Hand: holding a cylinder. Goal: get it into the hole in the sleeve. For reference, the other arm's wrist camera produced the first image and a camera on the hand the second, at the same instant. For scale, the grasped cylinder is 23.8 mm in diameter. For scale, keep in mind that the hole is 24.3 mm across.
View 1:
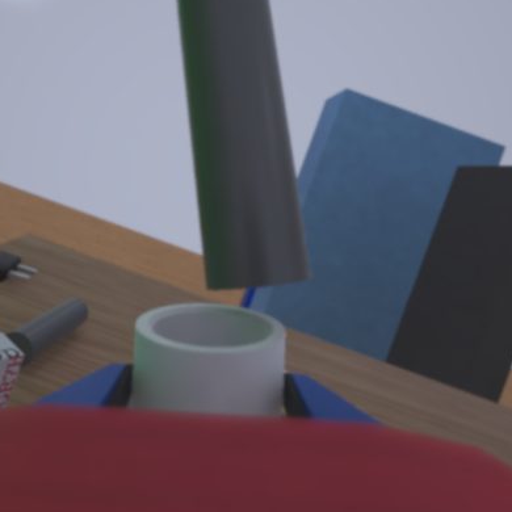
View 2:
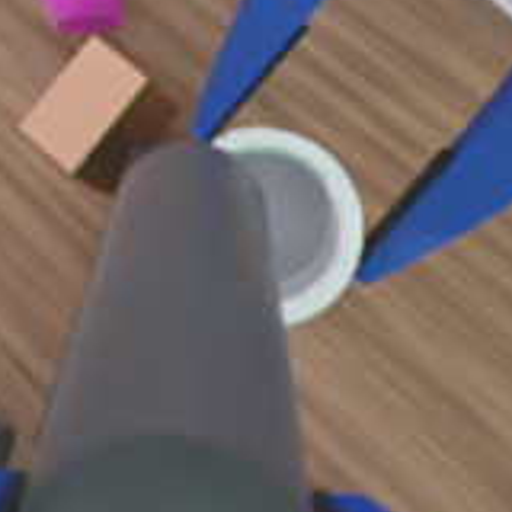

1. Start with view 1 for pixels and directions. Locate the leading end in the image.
[258, 283]
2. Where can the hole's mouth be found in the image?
[210, 323]
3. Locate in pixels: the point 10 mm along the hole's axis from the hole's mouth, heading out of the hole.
[212, 276]
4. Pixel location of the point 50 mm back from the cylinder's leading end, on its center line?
[231, 77]
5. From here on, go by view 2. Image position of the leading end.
[190, 215]
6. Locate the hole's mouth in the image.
[264, 227]
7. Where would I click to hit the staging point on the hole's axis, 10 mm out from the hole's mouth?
[266, 234]
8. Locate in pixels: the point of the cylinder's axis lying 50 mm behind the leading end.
[179, 363]
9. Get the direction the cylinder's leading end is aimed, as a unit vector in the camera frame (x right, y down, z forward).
[0.05, -0.11, 0.99]
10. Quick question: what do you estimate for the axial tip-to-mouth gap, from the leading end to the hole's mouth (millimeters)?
8 mm
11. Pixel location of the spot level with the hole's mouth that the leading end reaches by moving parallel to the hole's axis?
[192, 211]
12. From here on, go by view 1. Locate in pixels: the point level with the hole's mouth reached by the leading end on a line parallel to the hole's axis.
[256, 318]
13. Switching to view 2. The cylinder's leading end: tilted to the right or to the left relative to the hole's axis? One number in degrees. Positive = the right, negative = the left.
-1
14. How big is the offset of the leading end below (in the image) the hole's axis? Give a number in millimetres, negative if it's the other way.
-2
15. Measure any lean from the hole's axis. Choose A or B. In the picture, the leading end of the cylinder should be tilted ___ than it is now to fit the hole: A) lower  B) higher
A
